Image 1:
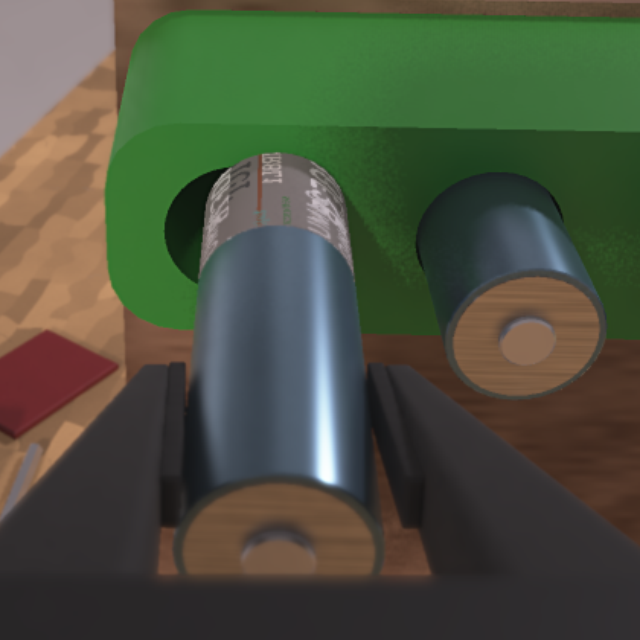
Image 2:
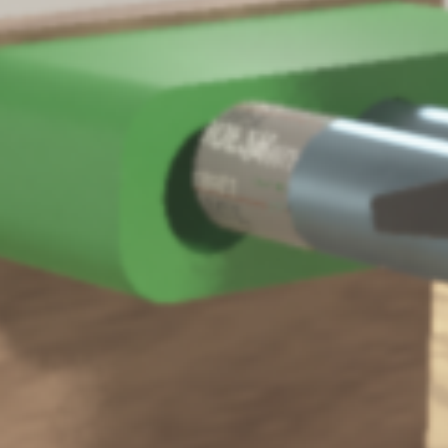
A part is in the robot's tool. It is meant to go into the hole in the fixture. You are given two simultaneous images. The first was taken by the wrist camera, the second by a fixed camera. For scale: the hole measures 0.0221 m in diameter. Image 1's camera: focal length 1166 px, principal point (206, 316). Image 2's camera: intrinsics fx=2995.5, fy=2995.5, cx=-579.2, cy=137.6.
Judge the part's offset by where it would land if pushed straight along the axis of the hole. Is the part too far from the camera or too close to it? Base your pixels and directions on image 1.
Too close to the camera, by 3 mm.
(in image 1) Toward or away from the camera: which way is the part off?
Toward the camera
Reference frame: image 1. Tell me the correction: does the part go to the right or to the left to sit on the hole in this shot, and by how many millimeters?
To the left, 6 millimeters
